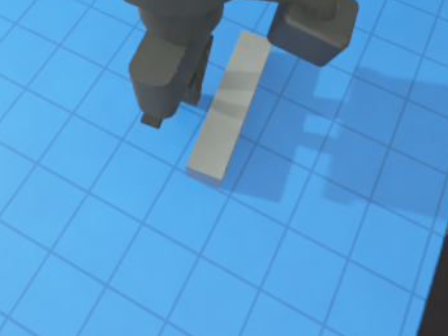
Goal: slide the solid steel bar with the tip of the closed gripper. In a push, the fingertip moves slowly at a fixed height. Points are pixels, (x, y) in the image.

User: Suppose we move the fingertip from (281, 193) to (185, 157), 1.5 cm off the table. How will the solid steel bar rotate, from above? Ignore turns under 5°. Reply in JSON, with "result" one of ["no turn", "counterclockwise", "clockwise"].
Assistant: {"result": "clockwise"}
